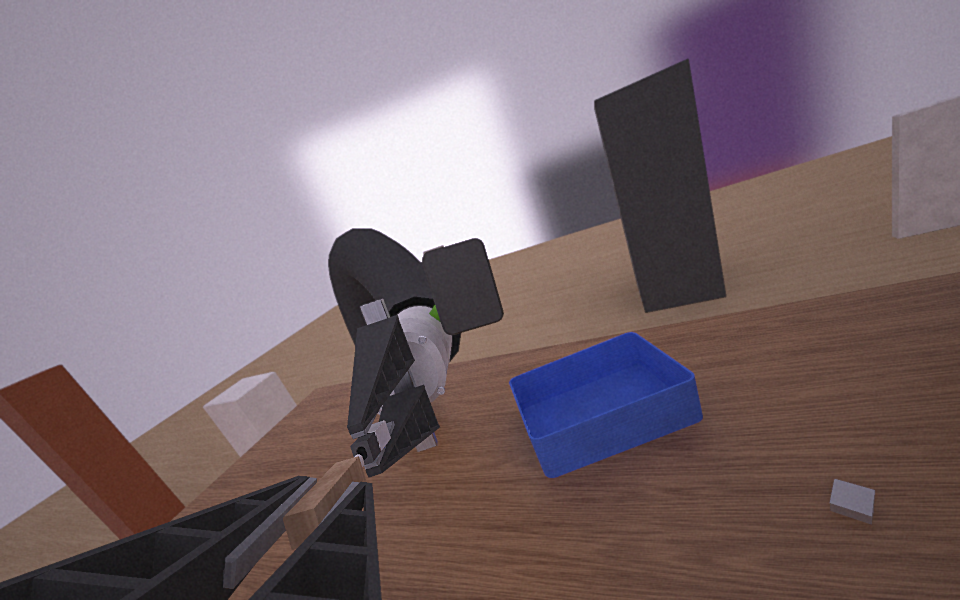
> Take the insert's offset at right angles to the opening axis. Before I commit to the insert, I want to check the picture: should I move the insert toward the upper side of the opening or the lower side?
Move it toward the lower side in the picture.
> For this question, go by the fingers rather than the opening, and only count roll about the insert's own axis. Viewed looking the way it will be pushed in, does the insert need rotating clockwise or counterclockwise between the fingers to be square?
clockwise
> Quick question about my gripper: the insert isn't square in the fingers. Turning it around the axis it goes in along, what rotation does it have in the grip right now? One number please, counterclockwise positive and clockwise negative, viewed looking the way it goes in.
22°
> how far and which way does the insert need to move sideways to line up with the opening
2.5 mm left
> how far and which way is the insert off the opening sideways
2.5 mm right
